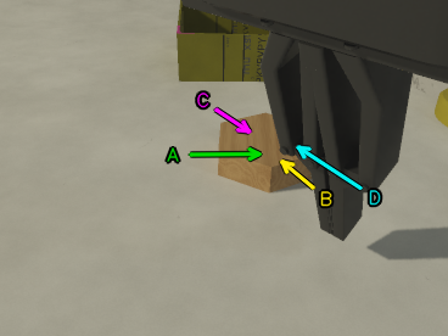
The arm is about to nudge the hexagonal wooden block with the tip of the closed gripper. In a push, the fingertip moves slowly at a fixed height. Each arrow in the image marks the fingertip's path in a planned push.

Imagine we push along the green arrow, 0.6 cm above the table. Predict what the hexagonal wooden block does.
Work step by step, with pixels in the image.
The push goes from (191, 154) to (259, 154).
In the image, it goes mostly right.
The center of mass is at (267, 149). Projected to the push's height, it's at (267, 154).
The push's line passes through the center of mass.
Pushing right, through the center of mass, slides it with almost no turn.
Answer: It slides along with almost no turn.
